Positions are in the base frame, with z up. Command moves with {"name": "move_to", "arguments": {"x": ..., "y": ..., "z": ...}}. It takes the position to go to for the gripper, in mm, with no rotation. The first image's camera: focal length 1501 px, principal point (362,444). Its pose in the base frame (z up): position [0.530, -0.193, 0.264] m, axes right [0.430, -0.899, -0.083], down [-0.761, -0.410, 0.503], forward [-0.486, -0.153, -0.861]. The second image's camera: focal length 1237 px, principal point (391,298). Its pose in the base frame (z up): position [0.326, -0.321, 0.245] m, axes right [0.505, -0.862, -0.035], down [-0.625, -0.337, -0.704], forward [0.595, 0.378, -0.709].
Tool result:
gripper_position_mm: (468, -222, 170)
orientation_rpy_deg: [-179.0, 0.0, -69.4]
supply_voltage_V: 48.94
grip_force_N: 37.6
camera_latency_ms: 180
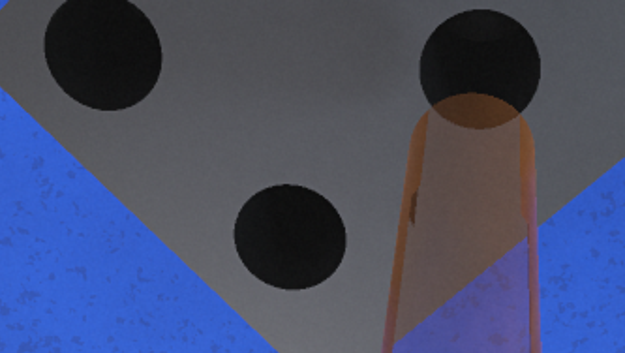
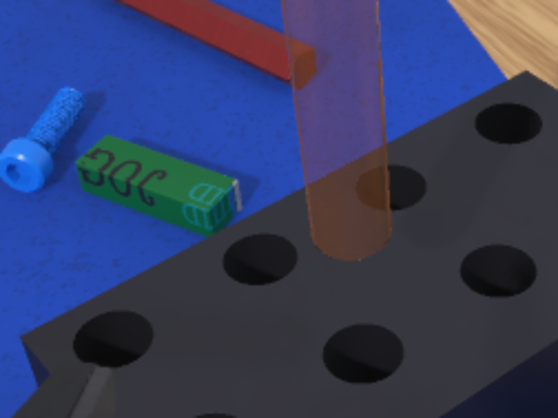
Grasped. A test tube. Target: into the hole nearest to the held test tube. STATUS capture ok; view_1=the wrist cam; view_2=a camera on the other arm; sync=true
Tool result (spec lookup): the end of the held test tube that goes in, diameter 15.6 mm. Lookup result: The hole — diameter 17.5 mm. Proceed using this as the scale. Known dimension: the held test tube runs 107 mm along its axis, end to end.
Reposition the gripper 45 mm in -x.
{"name": "move_to", "arguments": {"x": 423, "y": -222, "z": 170}}
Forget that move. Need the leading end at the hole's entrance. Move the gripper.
{"name": "move_to", "arguments": {"x": 468, "y": -222, "z": 136}}
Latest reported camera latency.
180 ms
